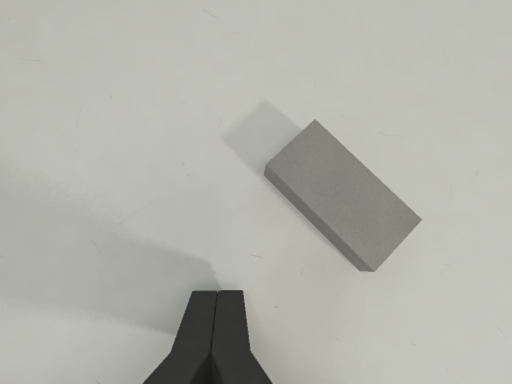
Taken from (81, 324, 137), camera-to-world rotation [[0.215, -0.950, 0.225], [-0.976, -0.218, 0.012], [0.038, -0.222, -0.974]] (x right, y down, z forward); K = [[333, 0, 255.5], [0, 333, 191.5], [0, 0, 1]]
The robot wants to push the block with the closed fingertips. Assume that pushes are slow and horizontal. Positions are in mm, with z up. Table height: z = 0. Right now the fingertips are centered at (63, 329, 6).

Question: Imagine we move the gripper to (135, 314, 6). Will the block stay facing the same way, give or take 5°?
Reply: No

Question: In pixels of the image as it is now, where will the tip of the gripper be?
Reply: (294, 145)

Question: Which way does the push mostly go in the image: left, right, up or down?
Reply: up

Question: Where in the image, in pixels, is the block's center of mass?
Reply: (337, 195)

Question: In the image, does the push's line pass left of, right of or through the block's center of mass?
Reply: Left of it
